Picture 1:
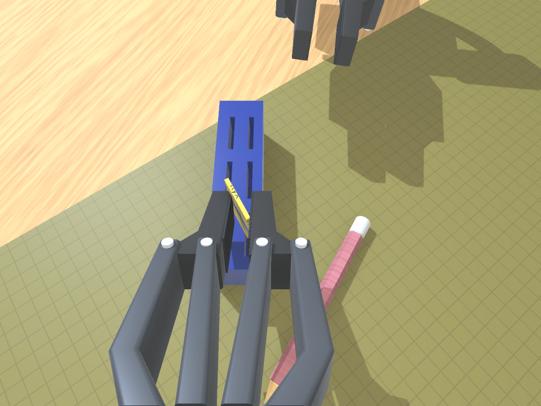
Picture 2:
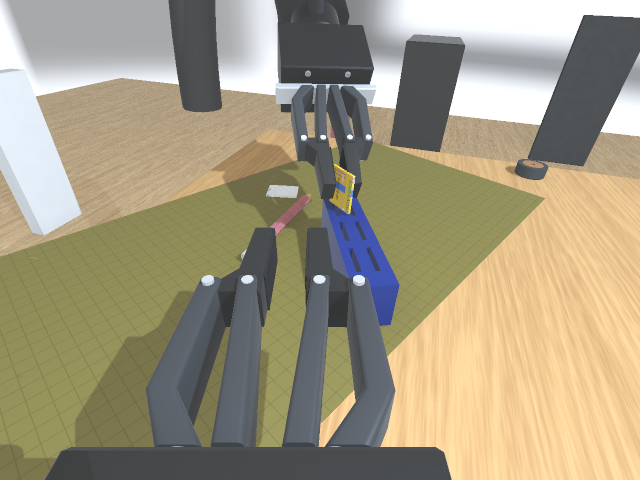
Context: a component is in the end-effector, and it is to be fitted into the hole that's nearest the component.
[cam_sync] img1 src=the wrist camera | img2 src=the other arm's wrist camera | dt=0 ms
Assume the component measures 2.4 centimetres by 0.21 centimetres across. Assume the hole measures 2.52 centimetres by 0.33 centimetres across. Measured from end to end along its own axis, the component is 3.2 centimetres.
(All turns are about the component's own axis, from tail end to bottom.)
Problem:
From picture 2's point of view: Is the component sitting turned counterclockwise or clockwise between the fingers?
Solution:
Counterclockwise
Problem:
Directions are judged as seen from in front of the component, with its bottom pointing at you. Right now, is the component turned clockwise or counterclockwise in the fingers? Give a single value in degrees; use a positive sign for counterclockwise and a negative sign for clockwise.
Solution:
-27.9
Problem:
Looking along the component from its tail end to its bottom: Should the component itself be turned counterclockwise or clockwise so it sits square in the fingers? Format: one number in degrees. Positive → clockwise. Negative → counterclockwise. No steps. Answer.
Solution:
27.9
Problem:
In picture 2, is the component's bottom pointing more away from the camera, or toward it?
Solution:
Away
